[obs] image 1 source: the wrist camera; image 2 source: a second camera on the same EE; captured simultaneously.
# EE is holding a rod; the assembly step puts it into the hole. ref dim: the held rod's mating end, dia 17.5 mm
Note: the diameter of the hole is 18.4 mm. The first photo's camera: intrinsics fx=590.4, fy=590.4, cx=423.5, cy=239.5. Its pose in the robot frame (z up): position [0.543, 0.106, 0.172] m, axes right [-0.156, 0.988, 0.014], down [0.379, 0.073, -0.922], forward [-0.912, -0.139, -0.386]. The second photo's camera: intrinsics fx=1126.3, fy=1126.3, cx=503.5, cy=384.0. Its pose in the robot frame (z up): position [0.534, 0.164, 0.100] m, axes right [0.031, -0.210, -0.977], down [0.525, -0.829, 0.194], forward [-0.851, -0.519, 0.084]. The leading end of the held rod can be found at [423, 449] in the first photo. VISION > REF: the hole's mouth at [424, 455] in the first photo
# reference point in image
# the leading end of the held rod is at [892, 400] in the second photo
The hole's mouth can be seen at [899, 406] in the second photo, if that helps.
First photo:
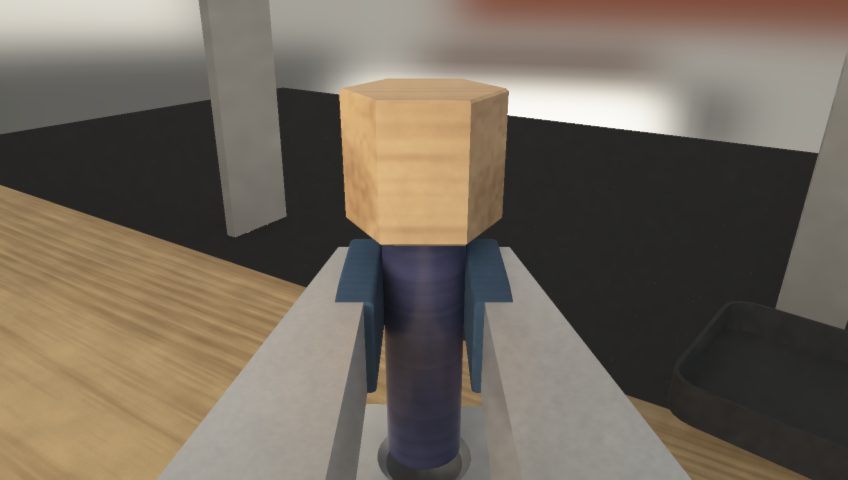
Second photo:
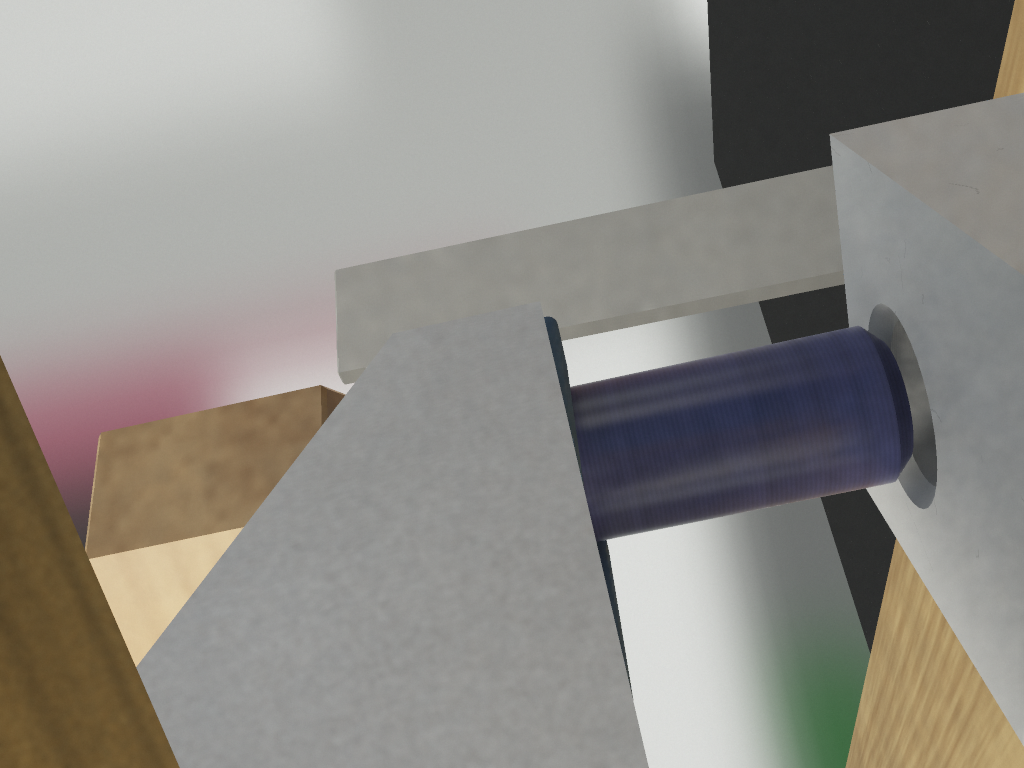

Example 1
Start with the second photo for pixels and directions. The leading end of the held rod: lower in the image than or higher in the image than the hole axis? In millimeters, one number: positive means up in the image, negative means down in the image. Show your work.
Leading end at [892, 400], hole at [899, 406]
Gap along the axis ≈ 0.2 mm
Pushed straight in, it lands at [894, 399]
Its miss has a component of 7.1 px up in the image
Scale that way ≈ 9.29 px/mm
Offset = 7.1 / 9.29 = 0.8 mm
Answer: +0.8
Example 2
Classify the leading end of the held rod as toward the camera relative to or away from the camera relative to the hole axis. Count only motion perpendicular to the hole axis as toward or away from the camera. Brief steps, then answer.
The second photo: leading end at [892, 400], hole at [899, 406]
The first photo: leading end at [423, 449], hole at [424, 455]
Let g be the gap along the axis, d the offset away from the second photo's camera, and s the offset downward in the second photo
s ≈ -0.8 mm
In the second photo it looks 0.6 mm out along the axis: 0.97 g + 0.24 d = 0.6
In the first photo it looks -0.1 mm across the axis (right is positive): -0.47 d - 0.88 s = -0.1
Solving: g = 0.2 mm, d = 1.7 mm
Answer: away
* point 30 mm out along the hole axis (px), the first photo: [426, 348]
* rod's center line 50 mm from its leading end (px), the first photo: [423, 262]
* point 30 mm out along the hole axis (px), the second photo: [624, 458]
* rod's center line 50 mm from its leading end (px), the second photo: [446, 491]
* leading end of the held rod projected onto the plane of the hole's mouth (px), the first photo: [423, 449]
